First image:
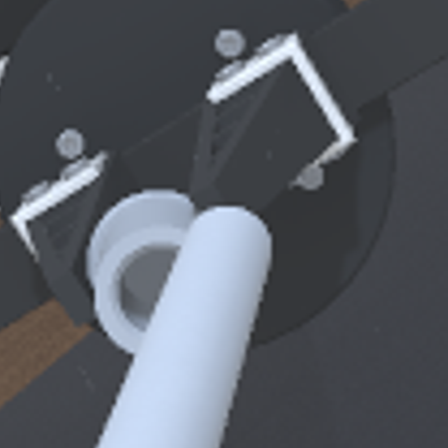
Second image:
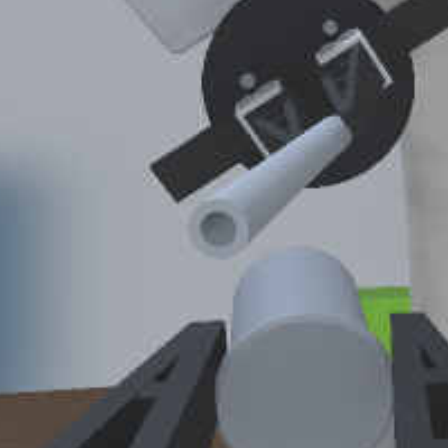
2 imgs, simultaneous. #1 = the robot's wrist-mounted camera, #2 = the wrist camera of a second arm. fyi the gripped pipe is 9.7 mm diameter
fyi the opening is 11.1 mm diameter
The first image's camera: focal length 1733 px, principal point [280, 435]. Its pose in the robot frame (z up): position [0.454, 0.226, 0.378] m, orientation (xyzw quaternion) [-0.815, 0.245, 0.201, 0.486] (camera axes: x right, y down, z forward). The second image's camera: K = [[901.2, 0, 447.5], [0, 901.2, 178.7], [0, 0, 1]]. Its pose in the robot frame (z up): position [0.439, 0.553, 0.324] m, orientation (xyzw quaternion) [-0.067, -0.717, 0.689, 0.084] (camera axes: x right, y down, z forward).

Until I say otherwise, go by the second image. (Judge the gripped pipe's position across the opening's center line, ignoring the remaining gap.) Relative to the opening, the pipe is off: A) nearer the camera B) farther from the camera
A
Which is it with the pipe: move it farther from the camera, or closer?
Move it farther from the camera, 3.2 mm.
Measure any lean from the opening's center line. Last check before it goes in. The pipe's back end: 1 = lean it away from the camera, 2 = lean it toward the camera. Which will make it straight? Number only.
2
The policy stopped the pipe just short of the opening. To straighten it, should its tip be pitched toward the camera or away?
Its tip should be pitched away from the camera.
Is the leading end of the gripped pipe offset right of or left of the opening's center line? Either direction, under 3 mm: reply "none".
left
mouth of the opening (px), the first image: [161, 294]
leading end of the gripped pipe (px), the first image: [228, 248]
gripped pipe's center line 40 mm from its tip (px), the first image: [177, 396]
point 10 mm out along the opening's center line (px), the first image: [162, 308]
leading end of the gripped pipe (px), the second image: [218, 229]
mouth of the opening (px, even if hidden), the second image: [296, 305]
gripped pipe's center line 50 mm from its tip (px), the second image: [287, 172]
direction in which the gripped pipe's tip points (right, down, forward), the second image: [-0.04, 0.19, -0.98]
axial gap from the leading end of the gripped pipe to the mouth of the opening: 24.0 mm
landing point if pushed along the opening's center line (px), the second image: [211, 285]
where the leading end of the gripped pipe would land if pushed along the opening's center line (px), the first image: [219, 220]
